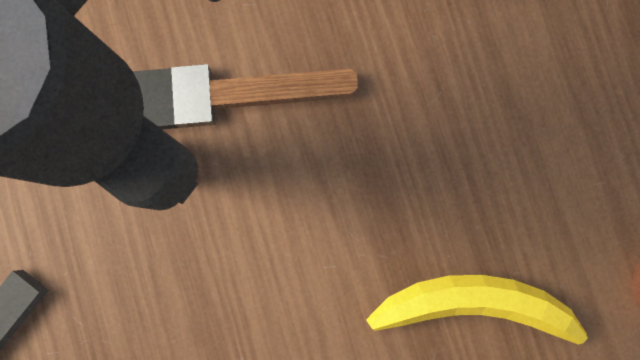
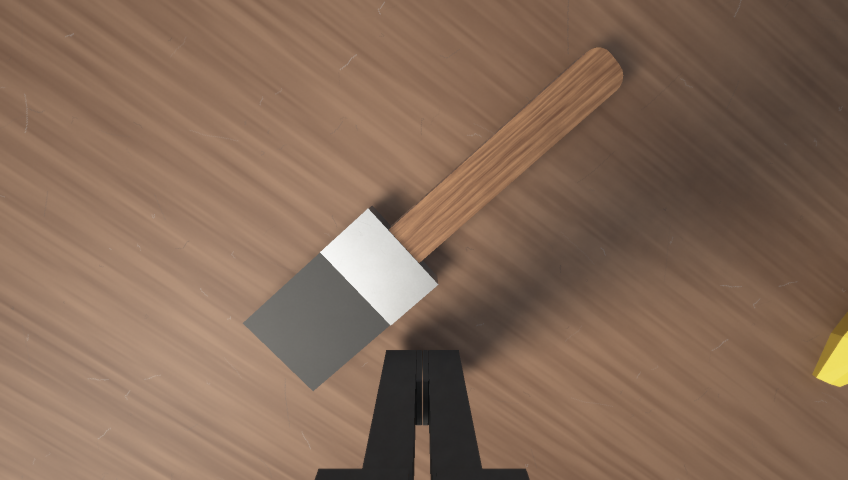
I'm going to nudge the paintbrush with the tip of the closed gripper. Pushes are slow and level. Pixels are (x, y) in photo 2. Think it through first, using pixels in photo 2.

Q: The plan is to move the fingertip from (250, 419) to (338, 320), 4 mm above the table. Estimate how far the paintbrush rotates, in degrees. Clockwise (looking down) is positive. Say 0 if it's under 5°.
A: Center of mass: (406, 242)
The line of the push goes through the center of mass.
That leaves almost no lever to turn it.
Answer: 0
